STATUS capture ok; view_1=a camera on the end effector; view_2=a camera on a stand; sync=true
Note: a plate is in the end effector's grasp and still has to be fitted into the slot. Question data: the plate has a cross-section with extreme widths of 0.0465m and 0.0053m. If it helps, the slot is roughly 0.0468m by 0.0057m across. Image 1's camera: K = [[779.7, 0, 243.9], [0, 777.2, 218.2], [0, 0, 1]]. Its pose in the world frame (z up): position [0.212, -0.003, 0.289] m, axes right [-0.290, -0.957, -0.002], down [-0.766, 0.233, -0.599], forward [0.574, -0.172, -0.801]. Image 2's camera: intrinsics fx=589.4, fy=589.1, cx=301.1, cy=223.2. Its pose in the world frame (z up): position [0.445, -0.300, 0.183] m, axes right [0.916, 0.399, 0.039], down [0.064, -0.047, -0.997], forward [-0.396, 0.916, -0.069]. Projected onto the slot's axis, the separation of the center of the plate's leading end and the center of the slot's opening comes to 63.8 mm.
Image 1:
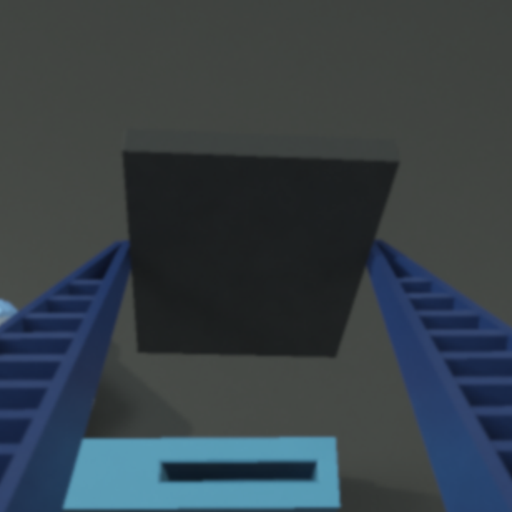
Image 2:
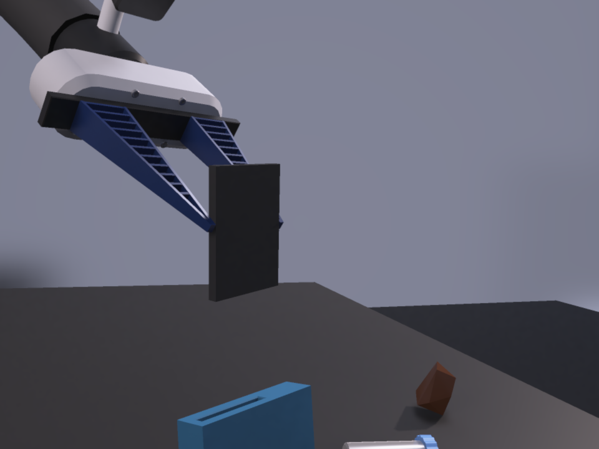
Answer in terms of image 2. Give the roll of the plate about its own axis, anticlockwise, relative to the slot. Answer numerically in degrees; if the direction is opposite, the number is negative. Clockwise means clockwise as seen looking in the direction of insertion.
0
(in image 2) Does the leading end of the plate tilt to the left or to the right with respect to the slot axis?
left
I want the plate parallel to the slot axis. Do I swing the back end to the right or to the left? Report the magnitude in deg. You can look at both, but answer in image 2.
4° left
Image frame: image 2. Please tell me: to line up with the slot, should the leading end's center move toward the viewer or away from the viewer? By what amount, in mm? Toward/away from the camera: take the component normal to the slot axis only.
11.6 mm away
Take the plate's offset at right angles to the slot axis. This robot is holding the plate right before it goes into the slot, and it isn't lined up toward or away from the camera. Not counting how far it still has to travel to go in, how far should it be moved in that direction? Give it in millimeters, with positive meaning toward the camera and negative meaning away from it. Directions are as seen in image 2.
-11.6 mm
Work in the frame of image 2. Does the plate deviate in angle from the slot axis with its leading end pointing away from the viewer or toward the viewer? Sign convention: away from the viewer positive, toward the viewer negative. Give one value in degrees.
+10
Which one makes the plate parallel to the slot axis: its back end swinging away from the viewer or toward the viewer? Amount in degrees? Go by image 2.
10° away
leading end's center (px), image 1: (237, 345)
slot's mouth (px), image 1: (239, 471)
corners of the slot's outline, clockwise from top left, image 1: (161, 462), (317, 460), (318, 480), (160, 481)
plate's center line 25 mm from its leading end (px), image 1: (244, 286)
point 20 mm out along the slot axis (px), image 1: (238, 456)
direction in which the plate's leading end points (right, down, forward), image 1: [-0.07, 0.63, 0.78]
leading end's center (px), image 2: (245, 292)
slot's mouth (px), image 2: (231, 407)
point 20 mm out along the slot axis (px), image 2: (229, 371)
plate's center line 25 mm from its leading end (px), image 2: (245, 246)
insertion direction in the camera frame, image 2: [0.06, 1.00, -0.01]
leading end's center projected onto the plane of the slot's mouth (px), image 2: (252, 412)
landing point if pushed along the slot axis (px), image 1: (239, 417)
